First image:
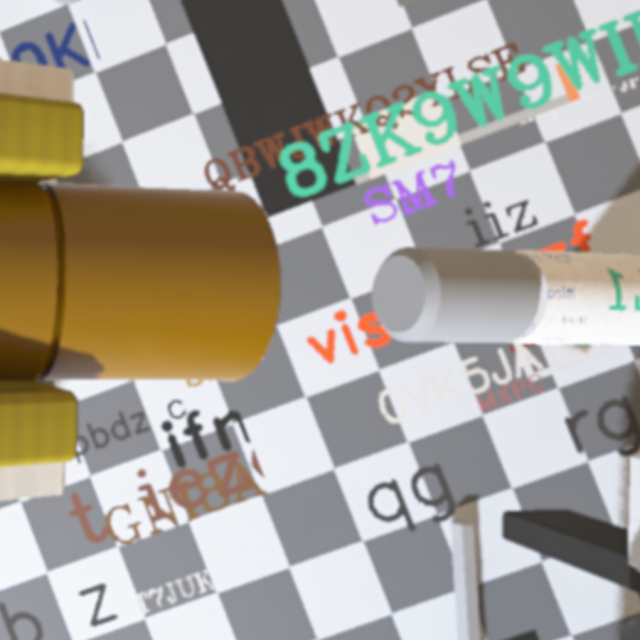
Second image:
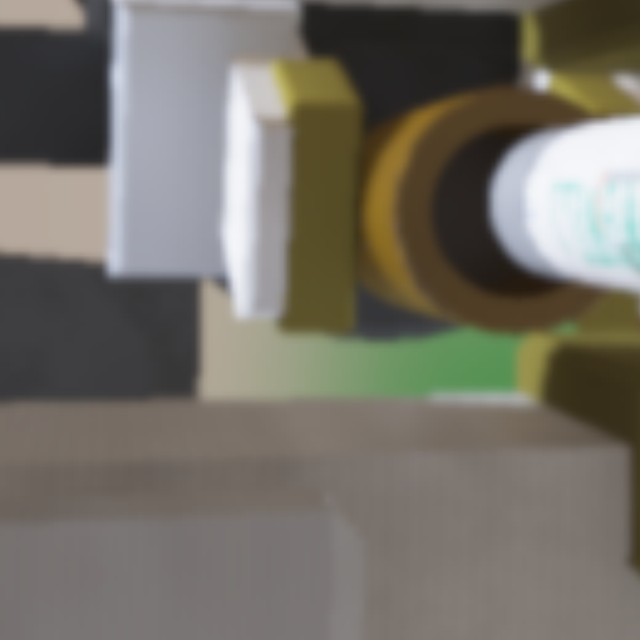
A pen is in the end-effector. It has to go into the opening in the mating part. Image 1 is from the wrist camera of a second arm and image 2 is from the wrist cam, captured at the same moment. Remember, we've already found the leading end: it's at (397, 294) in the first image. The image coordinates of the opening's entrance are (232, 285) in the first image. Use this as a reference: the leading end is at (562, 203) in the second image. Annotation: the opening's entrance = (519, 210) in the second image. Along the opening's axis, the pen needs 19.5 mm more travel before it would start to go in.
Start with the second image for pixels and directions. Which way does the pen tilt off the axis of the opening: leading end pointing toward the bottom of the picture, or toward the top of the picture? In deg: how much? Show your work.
Leading end at (562, 203)
20 mm back along its center line: (626, 204)
If it were straight, that would be at (626, 202)
The difference has a component of 2.2 px toward the bottom of the picture
At about 15.47 px/mm, that's 2.2 / 15.47 = 0.1 mm
Its tail end leans asin(0.1 / 20) = 0° that way
=> 0°
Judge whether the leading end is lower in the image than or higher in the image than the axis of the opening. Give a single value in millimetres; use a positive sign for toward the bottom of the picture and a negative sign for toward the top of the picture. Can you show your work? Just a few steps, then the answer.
Leading end at (562, 203), opening at (519, 210)
Gap along the axis ≈ 19.5 mm
Pushed straight in, it lands at (513, 204)
Its miss has a component of 6.9 px toward the top of the picture
Scale that way ≈ 12.13 px/mm
Offset = 6.9 / 12.13 = 0.6 mm
=> -0.6
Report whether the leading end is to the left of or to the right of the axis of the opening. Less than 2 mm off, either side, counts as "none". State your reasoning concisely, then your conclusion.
Leading end at (562, 203), opening at (519, 210)
Gap along the axis ≈ 19.5 mm
Pushed straight in, it lands at (513, 204)
Its miss has a component of 6.6 px to the left
Scale that way ≈ 12.08 px/mm
Offset = 6.6 / 12.08 = 0.5 mm
=> none
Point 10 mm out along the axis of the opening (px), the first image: (316, 287)
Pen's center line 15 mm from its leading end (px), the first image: (514, 296)
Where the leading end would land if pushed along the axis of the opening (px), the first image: (234, 290)
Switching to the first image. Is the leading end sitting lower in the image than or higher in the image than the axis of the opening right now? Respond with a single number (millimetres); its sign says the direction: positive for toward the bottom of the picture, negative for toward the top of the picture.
0.6
